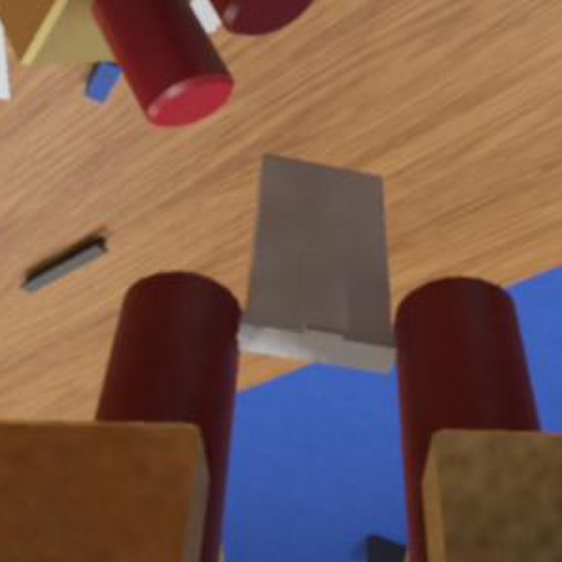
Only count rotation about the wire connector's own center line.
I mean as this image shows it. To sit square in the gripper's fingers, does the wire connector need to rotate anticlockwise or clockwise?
Anticlockwise
